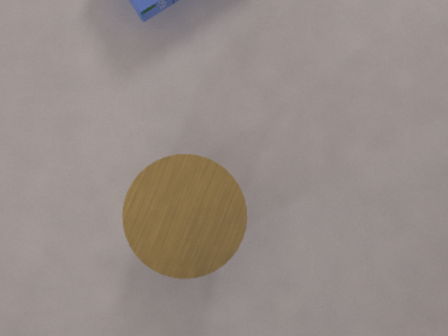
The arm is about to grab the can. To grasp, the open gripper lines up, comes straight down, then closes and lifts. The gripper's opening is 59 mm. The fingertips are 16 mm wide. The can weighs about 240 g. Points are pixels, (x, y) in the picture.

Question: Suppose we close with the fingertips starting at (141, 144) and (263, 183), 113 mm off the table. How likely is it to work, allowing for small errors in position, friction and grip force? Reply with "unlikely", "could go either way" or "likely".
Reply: could go either way
